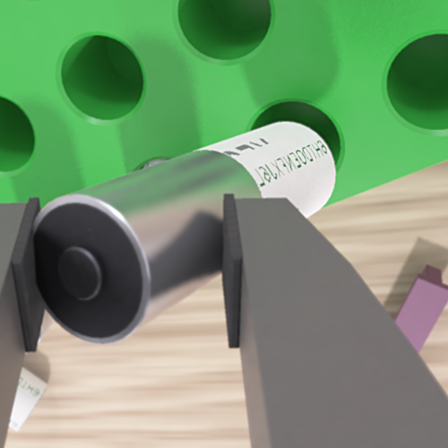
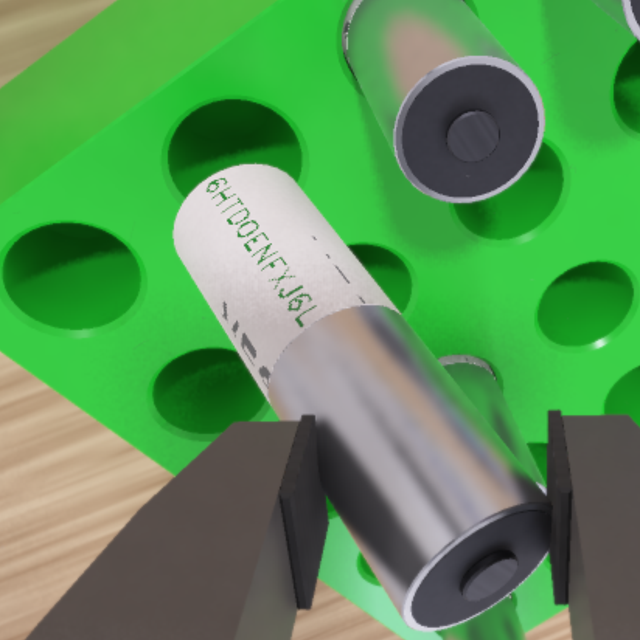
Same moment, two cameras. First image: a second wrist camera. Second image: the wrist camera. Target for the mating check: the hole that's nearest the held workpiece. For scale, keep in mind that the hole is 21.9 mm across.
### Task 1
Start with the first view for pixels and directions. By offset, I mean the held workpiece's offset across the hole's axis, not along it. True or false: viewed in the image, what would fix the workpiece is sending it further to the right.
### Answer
False
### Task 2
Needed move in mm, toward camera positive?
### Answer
-1 mm
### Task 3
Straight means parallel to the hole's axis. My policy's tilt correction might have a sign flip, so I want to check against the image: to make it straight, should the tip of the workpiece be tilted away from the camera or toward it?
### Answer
The tip should be tilted toward the camera.
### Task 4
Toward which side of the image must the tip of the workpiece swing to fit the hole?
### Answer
Left
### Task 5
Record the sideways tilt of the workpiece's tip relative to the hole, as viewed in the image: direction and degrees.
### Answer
Right, 18°
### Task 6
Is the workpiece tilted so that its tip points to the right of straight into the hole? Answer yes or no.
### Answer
yes
